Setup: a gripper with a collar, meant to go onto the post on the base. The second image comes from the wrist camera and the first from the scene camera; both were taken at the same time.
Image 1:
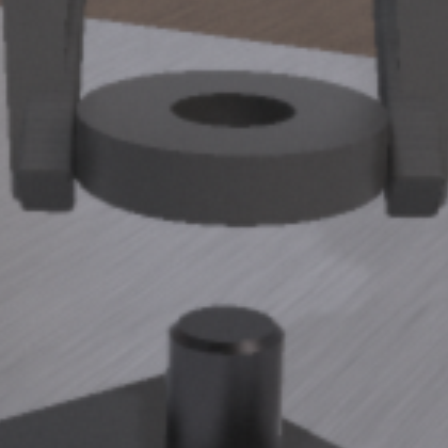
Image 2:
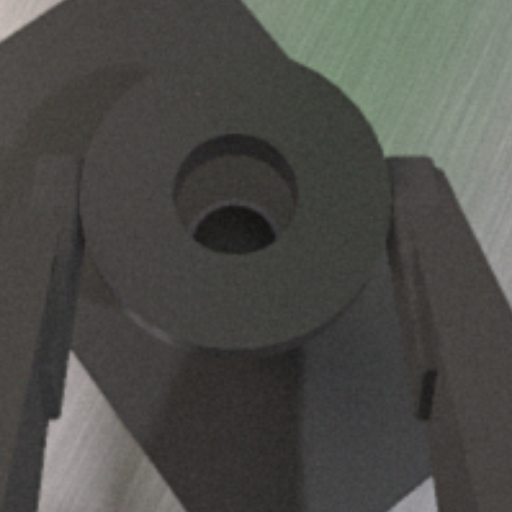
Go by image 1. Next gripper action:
It's lined up and straight, so slide it straight on.
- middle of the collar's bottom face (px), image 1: (231, 176)
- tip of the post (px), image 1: (226, 323)
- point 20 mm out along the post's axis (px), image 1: (230, 186)
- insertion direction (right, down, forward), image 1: [-0.04, 0.97, 0.23]
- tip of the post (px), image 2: (234, 246)
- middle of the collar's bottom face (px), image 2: (235, 212)
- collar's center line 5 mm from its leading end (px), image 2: (235, 202)
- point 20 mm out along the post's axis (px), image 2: (235, 212)
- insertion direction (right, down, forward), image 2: [0.00, 0.31, 0.95]
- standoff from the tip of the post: 0.021 m
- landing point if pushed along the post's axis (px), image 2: (234, 247)
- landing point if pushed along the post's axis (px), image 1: (226, 322)
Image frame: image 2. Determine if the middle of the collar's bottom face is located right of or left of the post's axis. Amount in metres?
0.000 m
